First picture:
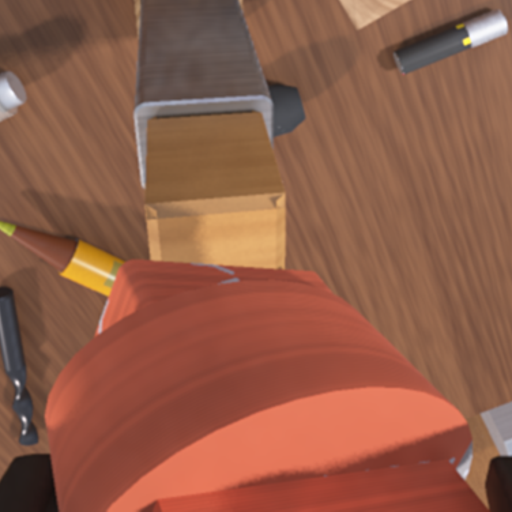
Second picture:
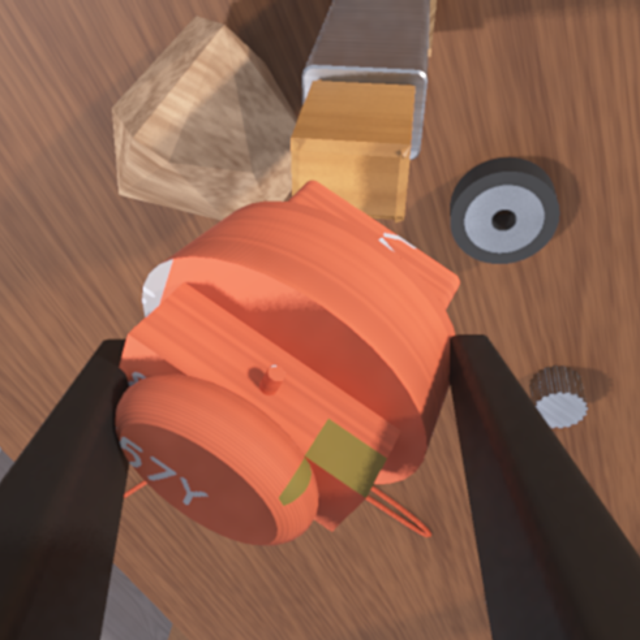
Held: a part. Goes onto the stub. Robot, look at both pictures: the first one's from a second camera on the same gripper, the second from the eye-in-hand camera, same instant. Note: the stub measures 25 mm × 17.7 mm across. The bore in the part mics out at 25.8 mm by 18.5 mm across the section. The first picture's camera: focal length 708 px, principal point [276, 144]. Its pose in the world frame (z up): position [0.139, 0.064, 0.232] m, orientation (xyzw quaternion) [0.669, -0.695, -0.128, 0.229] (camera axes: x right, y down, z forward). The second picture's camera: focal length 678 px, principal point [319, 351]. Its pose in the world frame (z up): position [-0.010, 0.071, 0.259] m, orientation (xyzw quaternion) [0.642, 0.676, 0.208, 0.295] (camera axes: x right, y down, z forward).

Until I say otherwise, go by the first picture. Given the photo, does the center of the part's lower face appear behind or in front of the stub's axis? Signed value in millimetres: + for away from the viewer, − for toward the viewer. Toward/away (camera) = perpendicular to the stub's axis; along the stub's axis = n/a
-4.2
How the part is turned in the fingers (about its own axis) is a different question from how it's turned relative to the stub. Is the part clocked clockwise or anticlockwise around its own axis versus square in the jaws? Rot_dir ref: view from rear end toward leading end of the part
Clockwise
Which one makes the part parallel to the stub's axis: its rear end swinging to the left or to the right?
Left
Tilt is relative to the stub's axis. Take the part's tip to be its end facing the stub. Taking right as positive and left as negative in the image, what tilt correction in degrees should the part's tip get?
18°
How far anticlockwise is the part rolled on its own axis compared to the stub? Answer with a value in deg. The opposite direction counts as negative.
-24
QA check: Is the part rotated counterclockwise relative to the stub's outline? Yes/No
No
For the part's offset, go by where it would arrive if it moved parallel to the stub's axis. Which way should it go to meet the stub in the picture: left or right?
Right
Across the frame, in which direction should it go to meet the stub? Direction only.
right
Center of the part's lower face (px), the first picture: [200, 336]
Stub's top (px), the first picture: [218, 245]
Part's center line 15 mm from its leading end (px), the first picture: [242, 411]
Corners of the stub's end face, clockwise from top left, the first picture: [146, 211], [285, 200], [284, 275], [154, 288]
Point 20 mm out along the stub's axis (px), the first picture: [228, 322]
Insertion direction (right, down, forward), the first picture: [-0.15, -0.48, 0.86]
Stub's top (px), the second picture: [348, 184]
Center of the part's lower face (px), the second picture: [357, 273]
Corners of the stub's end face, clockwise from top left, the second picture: [290, 143], [409, 150], [402, 223], [292, 216]
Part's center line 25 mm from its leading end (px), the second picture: [296, 354]
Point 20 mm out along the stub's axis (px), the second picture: [337, 234]
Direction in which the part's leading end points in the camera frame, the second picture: [0.43, -0.60, 0.67]
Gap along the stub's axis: 26.6 mm
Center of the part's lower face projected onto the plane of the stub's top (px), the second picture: [368, 203]
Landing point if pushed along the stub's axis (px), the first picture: [192, 229]
